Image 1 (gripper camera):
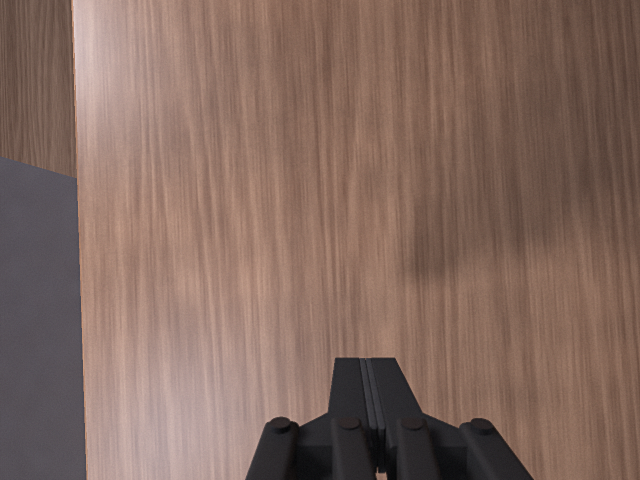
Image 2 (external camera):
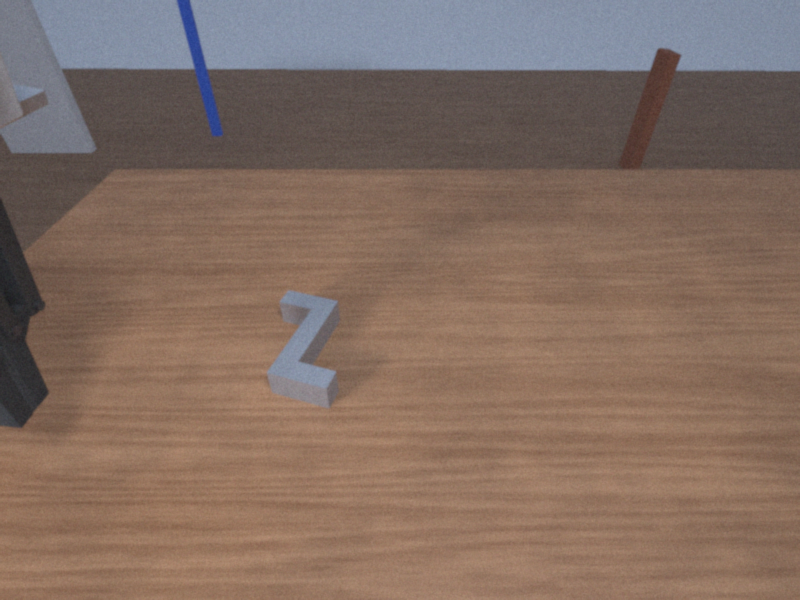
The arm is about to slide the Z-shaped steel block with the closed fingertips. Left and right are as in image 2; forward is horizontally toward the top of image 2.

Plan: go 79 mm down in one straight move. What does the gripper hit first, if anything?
The table
